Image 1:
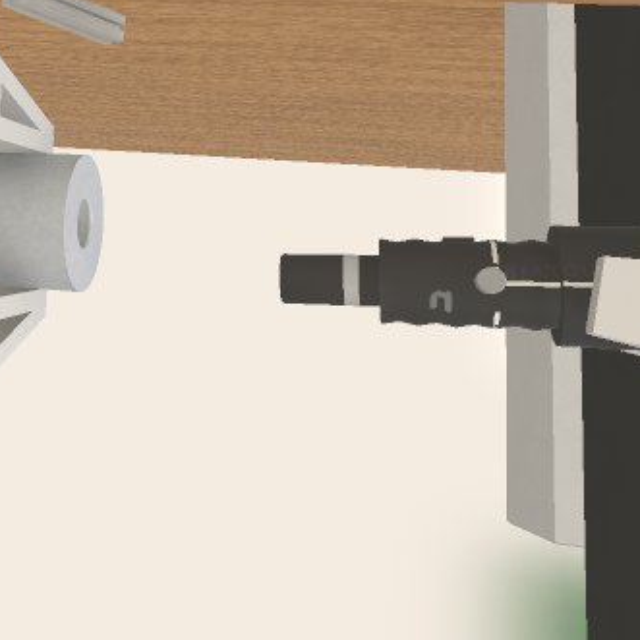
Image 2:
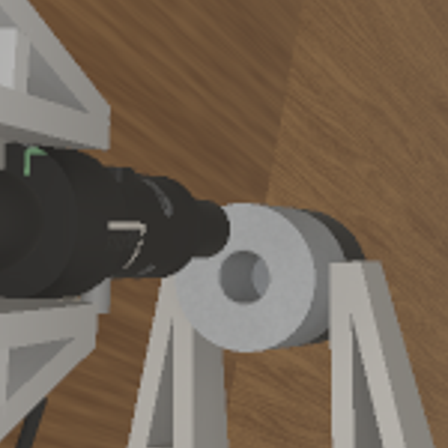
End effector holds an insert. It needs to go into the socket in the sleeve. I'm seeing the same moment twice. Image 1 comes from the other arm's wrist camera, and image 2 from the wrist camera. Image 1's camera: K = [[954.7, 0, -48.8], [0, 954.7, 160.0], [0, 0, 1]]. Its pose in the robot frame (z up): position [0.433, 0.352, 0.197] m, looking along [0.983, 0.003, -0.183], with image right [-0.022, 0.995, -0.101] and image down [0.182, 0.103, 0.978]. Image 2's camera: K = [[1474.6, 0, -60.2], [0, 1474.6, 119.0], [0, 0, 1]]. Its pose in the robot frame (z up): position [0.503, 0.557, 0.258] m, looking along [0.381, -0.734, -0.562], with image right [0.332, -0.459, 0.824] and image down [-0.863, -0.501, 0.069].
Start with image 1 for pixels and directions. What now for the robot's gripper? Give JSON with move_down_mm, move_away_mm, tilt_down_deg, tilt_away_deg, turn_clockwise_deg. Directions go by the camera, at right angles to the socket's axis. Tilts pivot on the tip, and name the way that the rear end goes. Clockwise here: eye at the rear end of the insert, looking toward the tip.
{"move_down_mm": -6.4, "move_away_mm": -6.1, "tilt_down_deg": 3, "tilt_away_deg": 0, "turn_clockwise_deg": 0}
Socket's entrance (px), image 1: [85, 223]
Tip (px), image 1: [281, 278]
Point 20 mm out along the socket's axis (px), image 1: [219, 230]
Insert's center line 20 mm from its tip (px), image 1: [435, 282]
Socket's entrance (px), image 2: [242, 277]
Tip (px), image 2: [204, 228]
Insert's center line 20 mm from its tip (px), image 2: [125, 225]
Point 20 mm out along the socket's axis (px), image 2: [184, 277]
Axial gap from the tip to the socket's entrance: 28.2 mm
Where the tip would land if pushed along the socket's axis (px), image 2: [285, 233]
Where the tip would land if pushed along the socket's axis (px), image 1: [94, 265]
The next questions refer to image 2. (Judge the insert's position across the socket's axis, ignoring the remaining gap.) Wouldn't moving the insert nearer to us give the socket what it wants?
No
